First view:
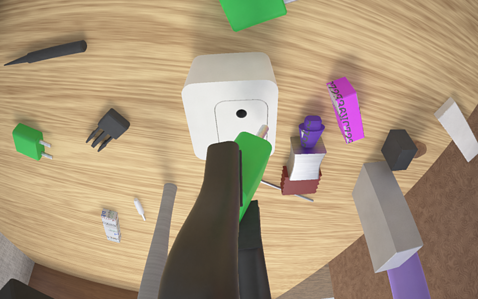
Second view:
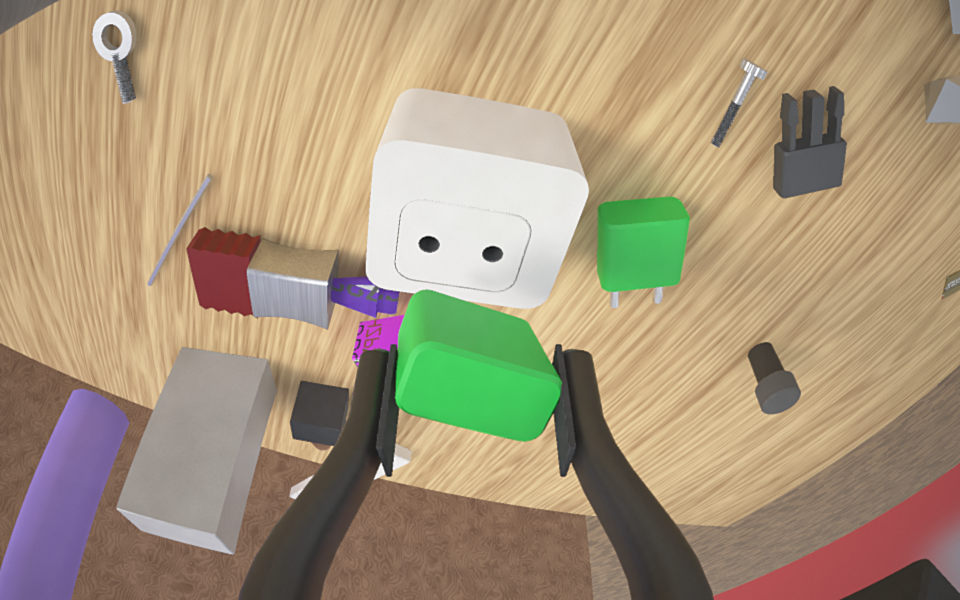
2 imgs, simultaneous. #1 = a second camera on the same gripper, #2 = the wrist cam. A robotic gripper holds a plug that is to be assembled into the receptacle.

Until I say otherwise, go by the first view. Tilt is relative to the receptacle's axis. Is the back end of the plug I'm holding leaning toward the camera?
Yes.
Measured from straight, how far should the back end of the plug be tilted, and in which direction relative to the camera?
4°, away from the camera
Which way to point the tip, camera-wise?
Toward the camera.
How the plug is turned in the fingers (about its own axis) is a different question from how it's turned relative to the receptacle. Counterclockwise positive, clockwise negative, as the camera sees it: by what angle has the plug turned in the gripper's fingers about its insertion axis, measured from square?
-21°
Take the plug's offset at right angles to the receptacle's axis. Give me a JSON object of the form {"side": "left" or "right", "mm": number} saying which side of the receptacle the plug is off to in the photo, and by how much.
{"side": "right", "mm": 10.5}
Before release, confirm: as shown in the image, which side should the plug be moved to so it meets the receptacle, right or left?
Left
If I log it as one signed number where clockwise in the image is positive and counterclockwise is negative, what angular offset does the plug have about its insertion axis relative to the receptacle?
11°
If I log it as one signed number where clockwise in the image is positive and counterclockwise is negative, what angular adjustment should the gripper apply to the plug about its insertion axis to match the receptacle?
-11°
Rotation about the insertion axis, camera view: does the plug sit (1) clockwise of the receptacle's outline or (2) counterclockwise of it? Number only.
1
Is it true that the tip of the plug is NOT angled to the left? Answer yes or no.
yes
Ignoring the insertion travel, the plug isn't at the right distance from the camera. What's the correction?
Move it farther from the camera.
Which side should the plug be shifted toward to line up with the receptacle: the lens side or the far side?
the far side
